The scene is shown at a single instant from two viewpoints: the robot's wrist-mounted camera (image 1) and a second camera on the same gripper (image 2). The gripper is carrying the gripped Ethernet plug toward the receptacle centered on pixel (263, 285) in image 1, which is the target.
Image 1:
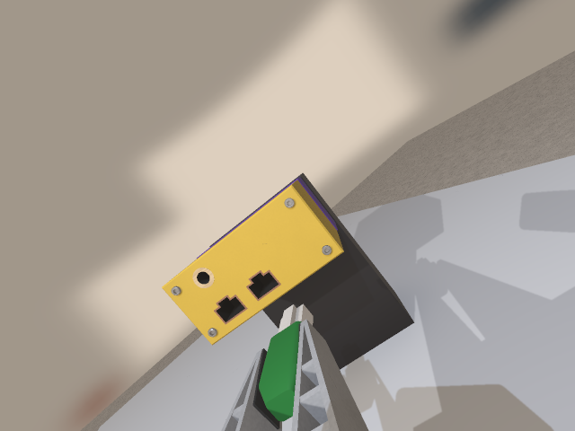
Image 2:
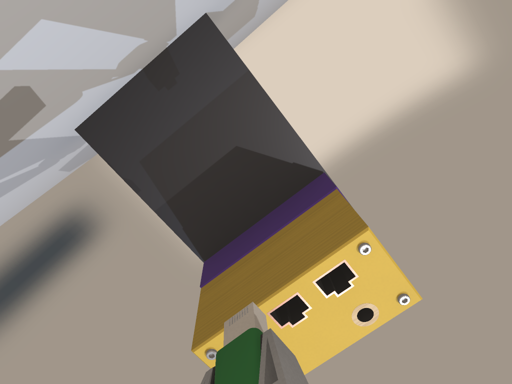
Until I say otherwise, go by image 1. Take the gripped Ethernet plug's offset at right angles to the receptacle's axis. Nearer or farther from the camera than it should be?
farther
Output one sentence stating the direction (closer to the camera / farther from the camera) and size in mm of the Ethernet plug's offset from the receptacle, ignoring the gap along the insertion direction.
The Ethernet plug is 3.3 mm farther from the camera.
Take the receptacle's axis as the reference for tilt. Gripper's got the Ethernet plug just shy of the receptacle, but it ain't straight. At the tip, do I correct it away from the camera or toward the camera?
Away
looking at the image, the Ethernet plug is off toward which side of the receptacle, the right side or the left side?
the right side
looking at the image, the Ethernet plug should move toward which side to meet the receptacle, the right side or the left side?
the left side
